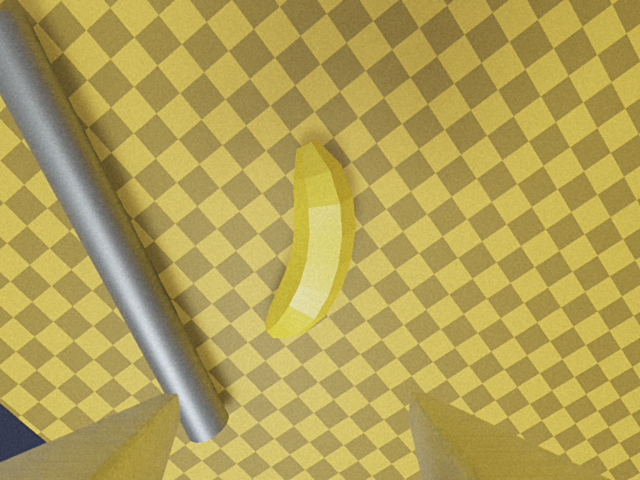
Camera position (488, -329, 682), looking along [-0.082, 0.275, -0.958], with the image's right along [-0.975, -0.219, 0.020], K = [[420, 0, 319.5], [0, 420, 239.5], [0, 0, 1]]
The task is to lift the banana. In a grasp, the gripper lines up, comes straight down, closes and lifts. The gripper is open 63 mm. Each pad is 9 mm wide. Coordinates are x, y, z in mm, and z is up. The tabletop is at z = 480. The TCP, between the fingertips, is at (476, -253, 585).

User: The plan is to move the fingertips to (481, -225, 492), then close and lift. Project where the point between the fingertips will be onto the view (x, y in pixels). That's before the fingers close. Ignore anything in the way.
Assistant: (279, 326)

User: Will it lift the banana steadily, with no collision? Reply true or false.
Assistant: false

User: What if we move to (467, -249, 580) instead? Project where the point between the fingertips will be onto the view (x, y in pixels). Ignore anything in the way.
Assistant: (320, 413)

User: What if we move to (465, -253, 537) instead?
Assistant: (327, 329)
